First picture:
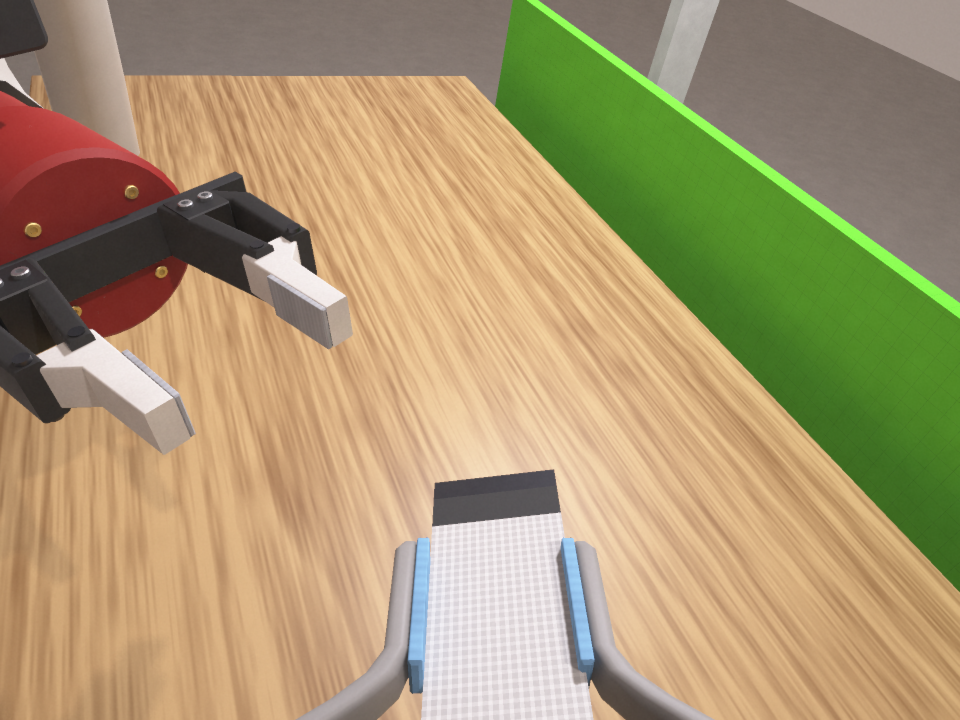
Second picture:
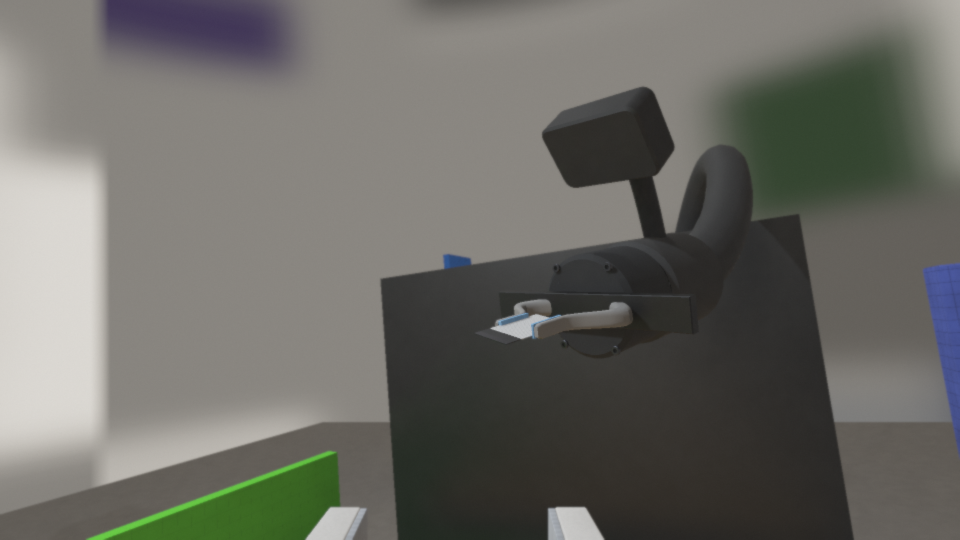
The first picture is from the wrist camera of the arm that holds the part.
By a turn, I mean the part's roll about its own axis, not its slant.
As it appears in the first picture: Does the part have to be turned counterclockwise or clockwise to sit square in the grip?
clockwise
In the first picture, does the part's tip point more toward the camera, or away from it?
away
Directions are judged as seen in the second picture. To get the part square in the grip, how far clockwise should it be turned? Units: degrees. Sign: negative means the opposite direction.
-9
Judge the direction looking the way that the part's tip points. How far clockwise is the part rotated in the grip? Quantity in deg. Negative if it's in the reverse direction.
-9
